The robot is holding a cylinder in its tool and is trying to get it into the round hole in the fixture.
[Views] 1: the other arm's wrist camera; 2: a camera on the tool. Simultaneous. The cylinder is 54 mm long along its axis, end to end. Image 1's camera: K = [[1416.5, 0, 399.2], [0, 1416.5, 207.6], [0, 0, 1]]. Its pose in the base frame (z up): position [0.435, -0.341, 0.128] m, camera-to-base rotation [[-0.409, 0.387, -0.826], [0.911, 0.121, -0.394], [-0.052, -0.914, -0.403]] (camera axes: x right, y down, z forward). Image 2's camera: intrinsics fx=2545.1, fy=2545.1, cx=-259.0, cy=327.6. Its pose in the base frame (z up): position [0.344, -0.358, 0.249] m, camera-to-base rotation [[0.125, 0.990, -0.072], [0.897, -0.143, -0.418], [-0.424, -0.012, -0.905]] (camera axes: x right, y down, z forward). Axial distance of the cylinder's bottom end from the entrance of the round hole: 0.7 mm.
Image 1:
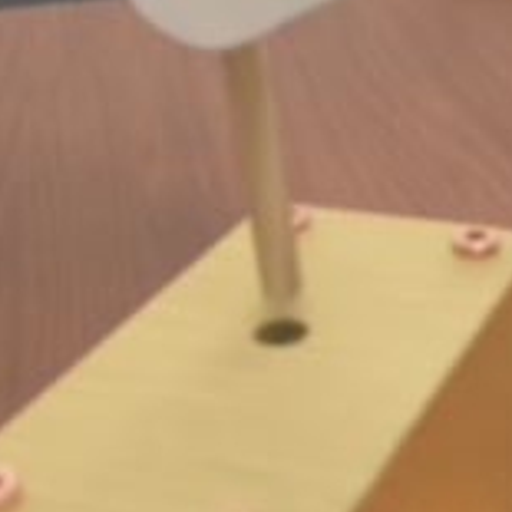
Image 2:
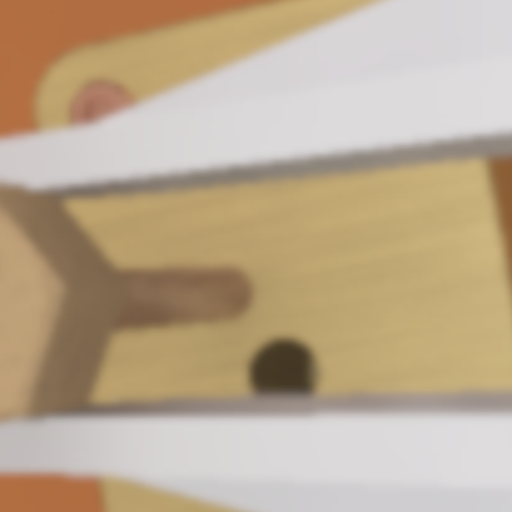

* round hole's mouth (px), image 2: [283, 373]

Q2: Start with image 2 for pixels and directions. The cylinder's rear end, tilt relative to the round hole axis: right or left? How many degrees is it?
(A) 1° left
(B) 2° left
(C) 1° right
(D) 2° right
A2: B

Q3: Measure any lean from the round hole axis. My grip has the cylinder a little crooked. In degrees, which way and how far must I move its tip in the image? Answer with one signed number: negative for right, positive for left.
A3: 2°
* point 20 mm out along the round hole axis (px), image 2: [212, 375]
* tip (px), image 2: [226, 293]

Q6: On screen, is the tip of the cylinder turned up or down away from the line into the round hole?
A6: up

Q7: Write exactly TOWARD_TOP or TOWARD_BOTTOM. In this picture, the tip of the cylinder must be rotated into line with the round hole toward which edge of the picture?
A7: TOWARD_BOTTOM
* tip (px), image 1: [282, 290]

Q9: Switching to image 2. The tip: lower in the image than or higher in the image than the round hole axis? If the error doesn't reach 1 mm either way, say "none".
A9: higher

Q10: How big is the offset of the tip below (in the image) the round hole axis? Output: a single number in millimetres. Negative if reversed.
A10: -5.8
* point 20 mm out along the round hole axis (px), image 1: [260, 124]

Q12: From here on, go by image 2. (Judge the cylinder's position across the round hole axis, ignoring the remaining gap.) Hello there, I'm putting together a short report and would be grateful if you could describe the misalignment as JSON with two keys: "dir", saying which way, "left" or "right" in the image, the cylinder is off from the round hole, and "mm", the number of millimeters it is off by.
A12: {"dir": "left", "mm": 4.0}

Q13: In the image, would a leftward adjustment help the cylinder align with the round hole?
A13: No
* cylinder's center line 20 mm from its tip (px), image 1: [250, 91]
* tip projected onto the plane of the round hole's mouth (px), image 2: [228, 293]
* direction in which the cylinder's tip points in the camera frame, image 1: [0.11, 0.90, 0.41]
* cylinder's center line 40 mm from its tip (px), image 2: [25, 306]
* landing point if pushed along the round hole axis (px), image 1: [283, 296]
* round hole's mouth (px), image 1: [281, 332]

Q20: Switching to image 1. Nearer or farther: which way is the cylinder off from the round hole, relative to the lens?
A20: Farther

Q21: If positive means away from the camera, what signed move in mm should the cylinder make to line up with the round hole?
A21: -7.1 mm

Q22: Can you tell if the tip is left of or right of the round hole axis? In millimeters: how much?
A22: right, 0.5 mm
